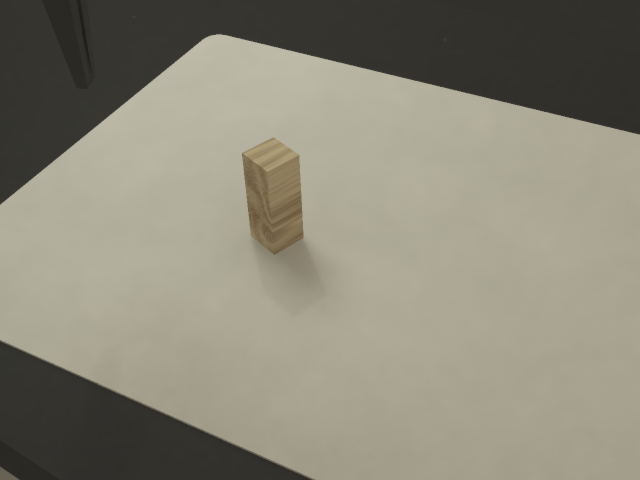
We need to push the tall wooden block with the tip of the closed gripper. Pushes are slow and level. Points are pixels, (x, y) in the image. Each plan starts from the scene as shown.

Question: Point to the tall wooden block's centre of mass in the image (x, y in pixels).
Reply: (273, 197)

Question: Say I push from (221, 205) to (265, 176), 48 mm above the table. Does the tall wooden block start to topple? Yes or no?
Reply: Yes

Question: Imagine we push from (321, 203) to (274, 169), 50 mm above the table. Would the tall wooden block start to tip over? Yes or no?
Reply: Yes
